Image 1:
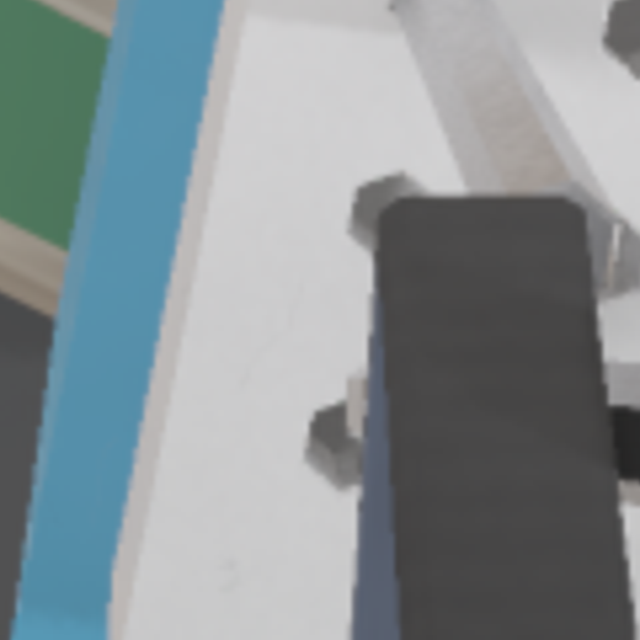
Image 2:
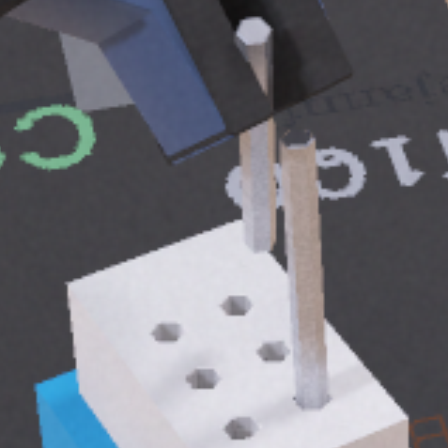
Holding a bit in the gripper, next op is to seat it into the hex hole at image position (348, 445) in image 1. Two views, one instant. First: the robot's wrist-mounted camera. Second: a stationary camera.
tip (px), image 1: (388, 402)
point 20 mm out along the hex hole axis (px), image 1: (379, 618)
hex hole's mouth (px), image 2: (236, 304)
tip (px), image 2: (260, 240)
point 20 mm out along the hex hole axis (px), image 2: (227, 189)
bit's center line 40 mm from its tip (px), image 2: (254, 68)
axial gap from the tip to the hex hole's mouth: 16.1 mm
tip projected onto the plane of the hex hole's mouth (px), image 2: (266, 333)
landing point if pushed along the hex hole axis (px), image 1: (363, 288)
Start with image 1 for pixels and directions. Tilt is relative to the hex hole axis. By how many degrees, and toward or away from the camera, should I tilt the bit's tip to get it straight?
15 degrees, toward the camera.
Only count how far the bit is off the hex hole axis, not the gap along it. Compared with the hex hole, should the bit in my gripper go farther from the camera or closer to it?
It should go farther from the camera.
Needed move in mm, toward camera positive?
-7.3 mm
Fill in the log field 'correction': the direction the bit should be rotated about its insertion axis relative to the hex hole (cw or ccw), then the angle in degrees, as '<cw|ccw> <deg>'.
cw 11
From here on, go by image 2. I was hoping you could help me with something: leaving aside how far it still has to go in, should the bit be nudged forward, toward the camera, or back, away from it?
back
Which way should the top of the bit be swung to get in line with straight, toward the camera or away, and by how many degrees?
Away from the camera, 20°
